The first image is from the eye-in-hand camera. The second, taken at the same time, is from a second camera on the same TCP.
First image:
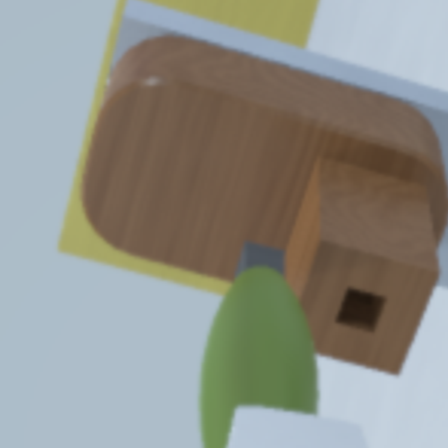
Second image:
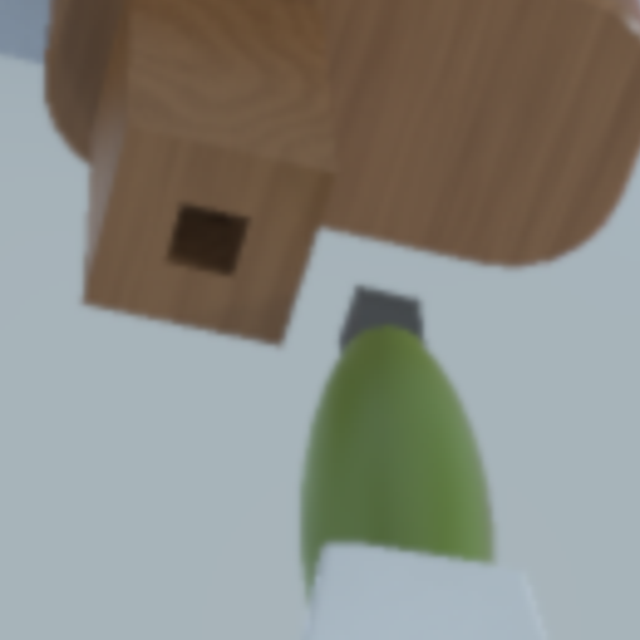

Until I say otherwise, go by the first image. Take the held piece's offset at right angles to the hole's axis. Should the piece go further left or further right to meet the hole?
right

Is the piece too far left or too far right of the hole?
left

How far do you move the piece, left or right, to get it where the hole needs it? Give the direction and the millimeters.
14.2 mm right

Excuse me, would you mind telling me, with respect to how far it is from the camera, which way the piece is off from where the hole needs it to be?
Too near the camera

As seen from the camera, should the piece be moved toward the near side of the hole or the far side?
far

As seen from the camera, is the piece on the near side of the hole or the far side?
near

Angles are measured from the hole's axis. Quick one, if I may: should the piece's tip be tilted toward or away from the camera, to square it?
Away

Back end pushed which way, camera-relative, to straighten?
Toward the camera.
